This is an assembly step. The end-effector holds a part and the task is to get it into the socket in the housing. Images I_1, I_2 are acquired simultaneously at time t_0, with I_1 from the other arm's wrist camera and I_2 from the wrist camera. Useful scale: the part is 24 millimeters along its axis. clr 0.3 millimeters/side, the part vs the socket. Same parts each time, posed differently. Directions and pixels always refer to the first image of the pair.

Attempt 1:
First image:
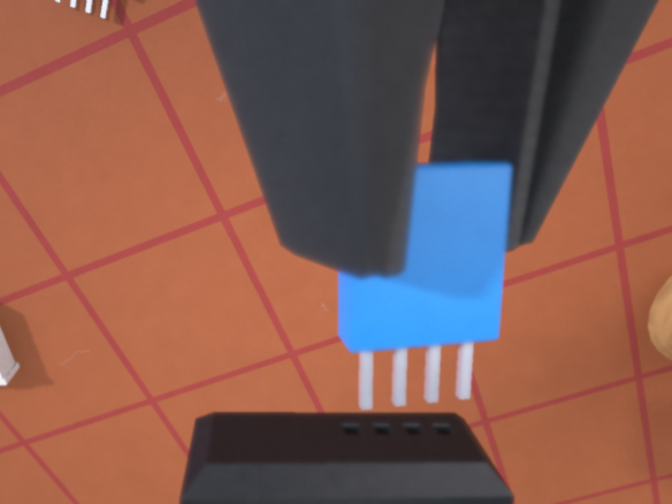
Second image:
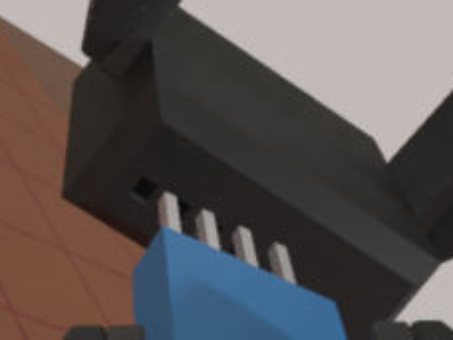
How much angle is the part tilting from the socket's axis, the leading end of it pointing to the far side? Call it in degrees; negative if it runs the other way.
-2
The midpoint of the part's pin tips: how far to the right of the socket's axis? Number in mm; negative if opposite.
1.4
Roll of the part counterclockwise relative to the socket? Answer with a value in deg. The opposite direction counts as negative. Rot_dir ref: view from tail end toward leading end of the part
6
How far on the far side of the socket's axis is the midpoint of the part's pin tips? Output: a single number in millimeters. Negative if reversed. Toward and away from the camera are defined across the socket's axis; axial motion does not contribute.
-3.4
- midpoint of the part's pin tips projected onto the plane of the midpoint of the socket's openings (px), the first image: (408, 448)
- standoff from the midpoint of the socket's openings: 5.6 mm

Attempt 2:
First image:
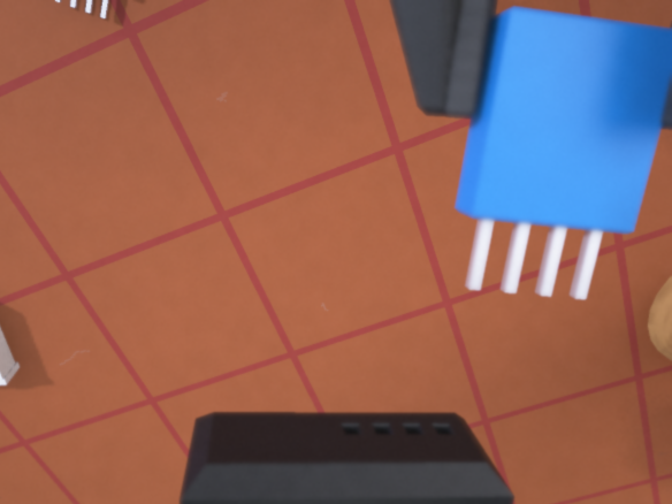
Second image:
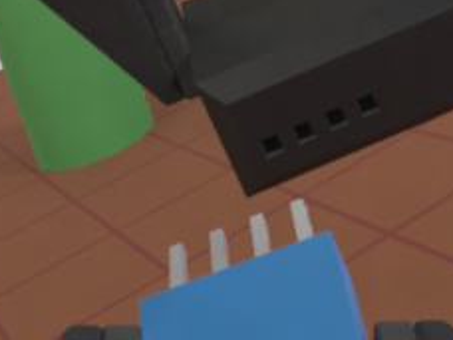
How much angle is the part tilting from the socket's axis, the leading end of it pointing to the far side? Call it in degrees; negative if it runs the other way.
-4
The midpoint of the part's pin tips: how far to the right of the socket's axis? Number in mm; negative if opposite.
10.4
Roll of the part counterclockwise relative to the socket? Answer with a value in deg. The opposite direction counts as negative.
-1
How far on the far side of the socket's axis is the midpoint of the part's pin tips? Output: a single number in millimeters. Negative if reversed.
-0.6
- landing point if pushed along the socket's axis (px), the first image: (495, 454)
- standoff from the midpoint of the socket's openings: 18.0 mm

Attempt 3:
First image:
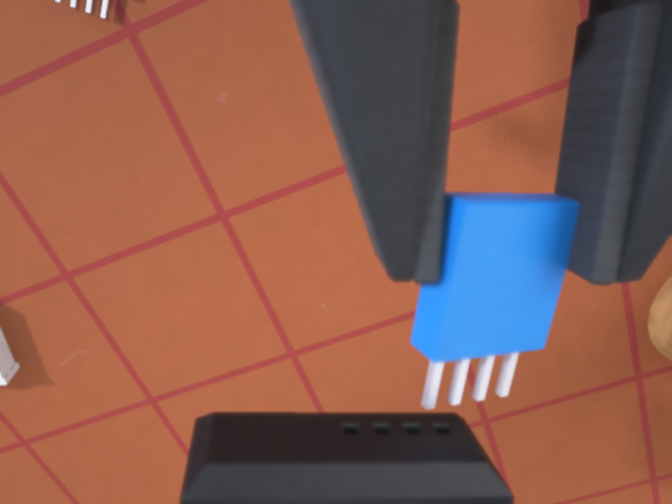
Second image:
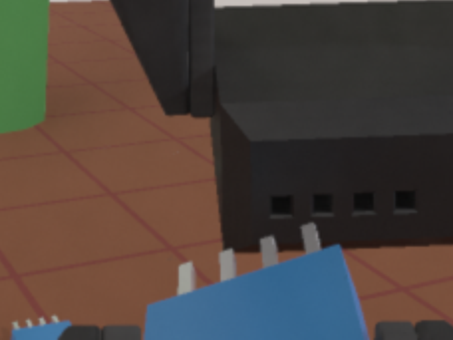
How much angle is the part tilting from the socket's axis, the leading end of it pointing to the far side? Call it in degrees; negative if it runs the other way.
2
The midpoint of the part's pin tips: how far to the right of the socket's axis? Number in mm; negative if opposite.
6.9
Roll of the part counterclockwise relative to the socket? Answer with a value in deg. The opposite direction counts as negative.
18
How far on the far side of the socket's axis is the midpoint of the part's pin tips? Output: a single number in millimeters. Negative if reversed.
5.1
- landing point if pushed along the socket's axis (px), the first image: (462, 417)
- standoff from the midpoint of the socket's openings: 2.4 mm
